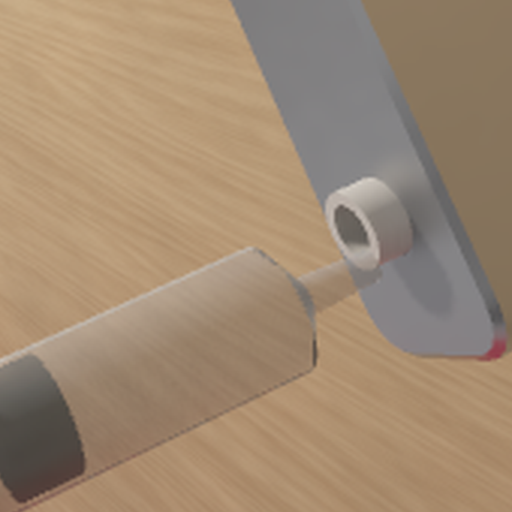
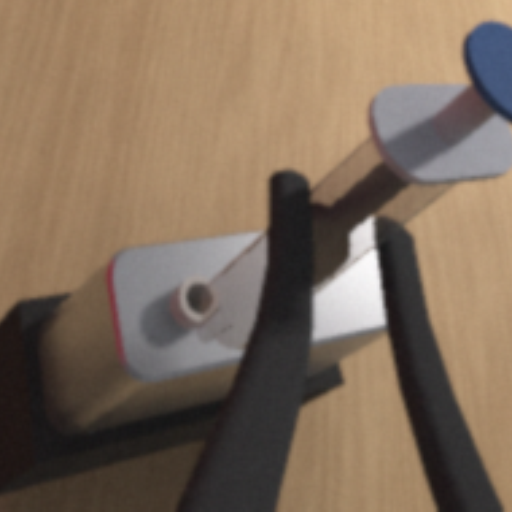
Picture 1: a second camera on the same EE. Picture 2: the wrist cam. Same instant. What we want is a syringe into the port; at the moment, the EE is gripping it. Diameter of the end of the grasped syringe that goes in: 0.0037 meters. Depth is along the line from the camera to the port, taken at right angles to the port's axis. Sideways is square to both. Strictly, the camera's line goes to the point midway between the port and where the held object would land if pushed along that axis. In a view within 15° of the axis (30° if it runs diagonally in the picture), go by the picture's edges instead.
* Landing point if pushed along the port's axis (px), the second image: (196, 340)
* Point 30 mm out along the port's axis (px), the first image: (100, 349)
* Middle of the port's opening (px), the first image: (351, 231)
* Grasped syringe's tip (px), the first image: (372, 265)
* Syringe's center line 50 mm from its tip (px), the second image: (351, 210)
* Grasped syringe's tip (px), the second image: (204, 334)
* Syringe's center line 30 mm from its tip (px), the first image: (103, 391)
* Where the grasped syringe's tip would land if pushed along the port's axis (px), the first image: (399, 252)
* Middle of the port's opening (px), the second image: (199, 298)
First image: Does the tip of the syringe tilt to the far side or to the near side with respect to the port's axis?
Near side
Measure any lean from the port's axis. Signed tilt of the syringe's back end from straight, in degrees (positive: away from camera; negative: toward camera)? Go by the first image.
+2.7°
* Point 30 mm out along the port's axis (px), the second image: (279, 237)
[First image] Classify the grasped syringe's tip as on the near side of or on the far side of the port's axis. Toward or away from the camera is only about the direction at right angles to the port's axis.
Near side
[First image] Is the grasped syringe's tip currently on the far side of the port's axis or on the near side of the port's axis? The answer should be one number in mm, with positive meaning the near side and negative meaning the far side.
6.4
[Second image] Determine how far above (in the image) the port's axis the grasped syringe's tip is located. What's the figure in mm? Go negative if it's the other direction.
-5.6
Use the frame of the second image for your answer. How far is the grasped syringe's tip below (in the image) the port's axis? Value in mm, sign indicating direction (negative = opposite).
5.6
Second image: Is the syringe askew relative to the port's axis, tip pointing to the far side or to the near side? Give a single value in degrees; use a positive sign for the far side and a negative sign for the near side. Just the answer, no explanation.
-1.1
